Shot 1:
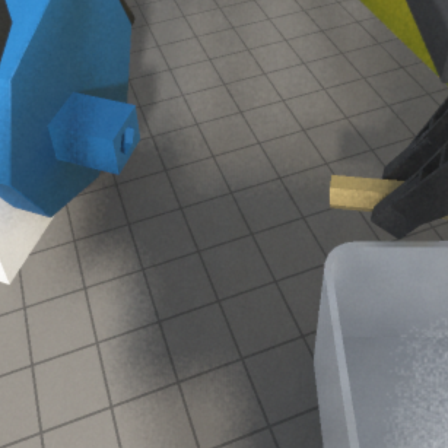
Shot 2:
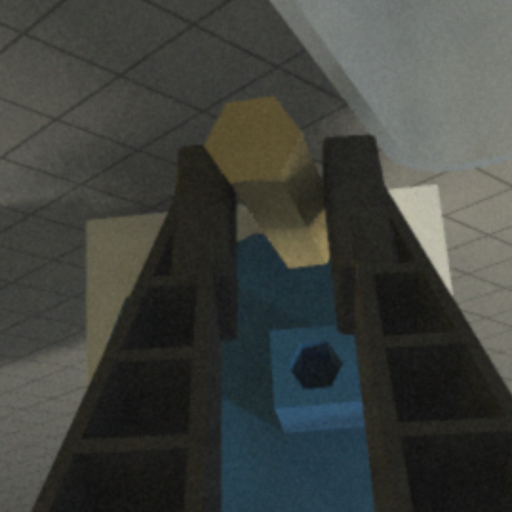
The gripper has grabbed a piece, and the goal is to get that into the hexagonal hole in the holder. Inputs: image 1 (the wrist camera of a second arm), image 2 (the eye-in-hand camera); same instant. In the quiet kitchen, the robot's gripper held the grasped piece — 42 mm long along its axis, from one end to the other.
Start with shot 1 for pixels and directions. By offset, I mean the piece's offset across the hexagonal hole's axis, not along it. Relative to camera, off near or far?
Near
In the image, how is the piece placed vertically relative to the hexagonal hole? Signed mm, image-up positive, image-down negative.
-1.5 mm
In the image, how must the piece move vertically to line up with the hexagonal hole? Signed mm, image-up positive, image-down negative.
+1.5 mm
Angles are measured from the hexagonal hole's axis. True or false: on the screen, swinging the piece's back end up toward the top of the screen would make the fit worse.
True
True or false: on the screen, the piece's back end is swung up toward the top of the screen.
True
